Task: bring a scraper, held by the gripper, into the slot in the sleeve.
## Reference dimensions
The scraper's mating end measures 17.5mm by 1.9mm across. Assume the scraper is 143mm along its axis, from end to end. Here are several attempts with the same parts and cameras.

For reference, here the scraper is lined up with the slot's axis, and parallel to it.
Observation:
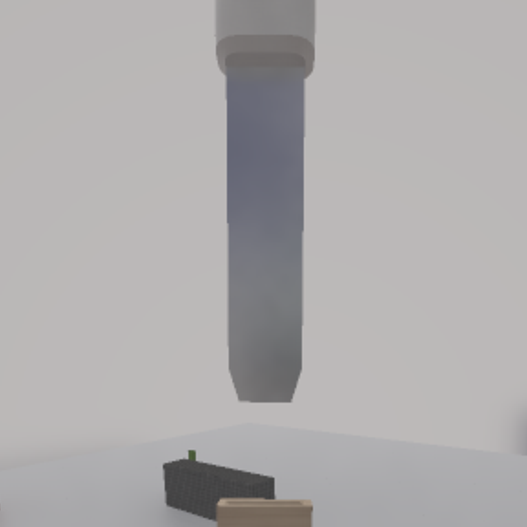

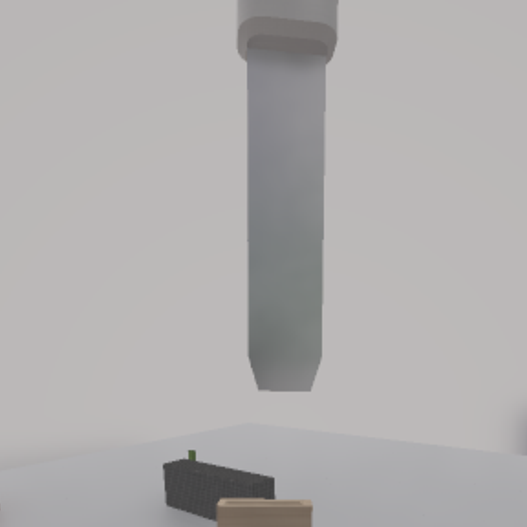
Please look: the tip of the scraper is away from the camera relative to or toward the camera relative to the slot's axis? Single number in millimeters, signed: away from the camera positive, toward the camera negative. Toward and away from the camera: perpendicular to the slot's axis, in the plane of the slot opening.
-0.7
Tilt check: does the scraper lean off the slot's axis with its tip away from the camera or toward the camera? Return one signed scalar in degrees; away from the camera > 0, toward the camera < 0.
0
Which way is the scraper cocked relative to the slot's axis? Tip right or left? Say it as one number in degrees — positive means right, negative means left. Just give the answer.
0

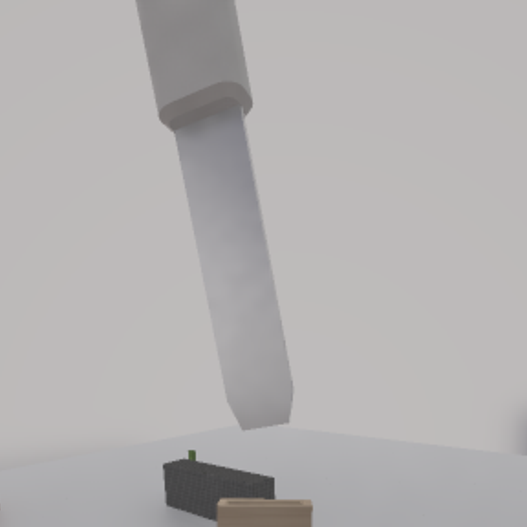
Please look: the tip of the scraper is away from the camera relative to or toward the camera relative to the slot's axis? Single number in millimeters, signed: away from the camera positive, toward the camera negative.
5.2
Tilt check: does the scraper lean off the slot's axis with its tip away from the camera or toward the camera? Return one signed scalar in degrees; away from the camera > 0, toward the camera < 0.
-1
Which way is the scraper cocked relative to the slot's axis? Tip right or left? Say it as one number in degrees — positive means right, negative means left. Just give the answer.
11

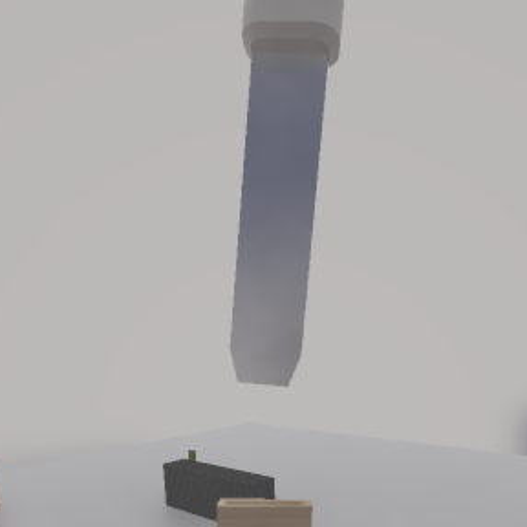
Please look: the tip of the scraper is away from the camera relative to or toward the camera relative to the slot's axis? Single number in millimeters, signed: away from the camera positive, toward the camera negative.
2.3
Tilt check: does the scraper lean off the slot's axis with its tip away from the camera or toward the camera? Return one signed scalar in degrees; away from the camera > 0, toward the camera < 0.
1
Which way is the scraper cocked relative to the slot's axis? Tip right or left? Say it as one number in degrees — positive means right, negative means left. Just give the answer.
-5
